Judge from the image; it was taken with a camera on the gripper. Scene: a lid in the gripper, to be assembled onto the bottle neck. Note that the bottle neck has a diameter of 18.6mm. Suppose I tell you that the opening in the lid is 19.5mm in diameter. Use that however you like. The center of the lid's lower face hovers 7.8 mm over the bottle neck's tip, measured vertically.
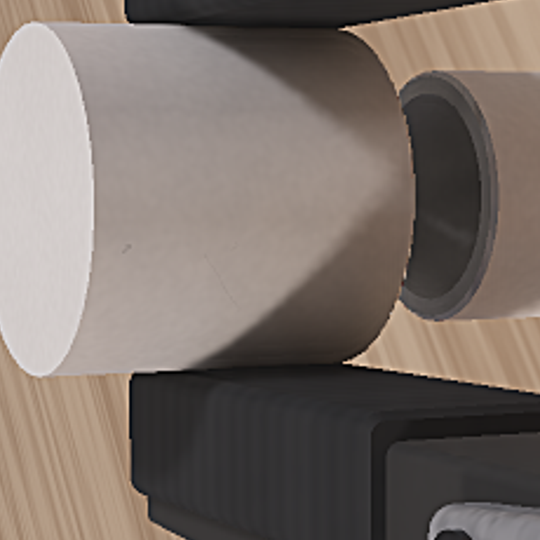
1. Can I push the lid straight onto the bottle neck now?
Yes. It's lined up and straight, so guide it straight on.
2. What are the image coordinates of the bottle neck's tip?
[426, 196]
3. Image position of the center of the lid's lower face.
[333, 196]
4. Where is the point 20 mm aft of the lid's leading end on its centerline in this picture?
[75, 199]
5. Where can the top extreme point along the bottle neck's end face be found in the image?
[425, 71]
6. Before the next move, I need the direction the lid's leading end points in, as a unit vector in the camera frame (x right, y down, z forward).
[0.93, -0.03, 0.36]
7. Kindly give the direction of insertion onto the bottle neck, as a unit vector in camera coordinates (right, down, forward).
[0.93, -0.04, 0.37]
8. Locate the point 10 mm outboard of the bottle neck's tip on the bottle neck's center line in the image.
[305, 198]
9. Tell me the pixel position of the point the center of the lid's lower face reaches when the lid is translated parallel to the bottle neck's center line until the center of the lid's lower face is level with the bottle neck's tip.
[427, 195]
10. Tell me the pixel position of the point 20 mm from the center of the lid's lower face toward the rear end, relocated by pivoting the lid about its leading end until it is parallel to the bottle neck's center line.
[75, 201]
